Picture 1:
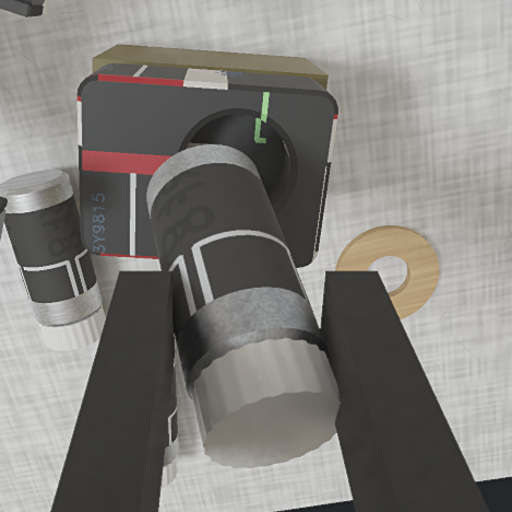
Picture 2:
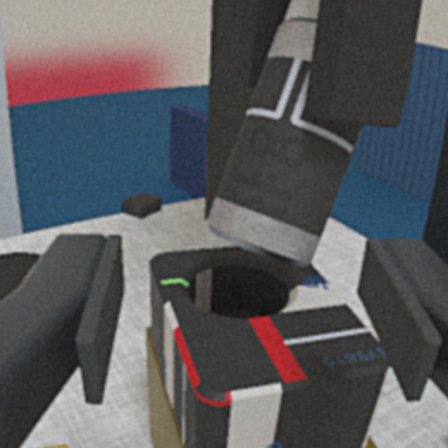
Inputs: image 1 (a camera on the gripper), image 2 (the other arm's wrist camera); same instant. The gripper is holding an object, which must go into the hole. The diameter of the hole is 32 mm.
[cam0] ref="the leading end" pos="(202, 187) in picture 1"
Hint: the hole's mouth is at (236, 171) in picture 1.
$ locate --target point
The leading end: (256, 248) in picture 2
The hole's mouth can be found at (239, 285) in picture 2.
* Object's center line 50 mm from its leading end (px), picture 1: (246, 334)
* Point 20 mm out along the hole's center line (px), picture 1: (238, 190)
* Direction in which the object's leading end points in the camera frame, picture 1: [-0.21, -0.75, 0.63]
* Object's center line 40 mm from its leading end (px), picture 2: (307, 113)
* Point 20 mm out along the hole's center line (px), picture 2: (243, 225)
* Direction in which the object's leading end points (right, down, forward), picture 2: [-0.34, 0.92, 0.20]
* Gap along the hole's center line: 17.2 mm
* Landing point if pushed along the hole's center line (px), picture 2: (251, 301)
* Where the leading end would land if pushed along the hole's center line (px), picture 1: (203, 171)
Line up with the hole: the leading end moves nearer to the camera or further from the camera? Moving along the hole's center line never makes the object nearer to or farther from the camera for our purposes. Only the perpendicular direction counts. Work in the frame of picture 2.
Further
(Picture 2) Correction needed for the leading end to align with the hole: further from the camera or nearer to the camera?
Further
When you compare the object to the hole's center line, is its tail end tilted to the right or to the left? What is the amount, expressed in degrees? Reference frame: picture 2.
Right, 16°
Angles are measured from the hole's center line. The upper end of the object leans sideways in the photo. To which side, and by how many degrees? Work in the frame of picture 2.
Right, 16°
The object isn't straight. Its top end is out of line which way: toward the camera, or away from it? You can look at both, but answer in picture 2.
away
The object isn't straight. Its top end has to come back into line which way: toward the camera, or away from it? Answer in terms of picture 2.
toward
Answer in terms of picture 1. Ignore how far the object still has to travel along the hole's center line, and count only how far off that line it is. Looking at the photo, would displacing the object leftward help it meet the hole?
No
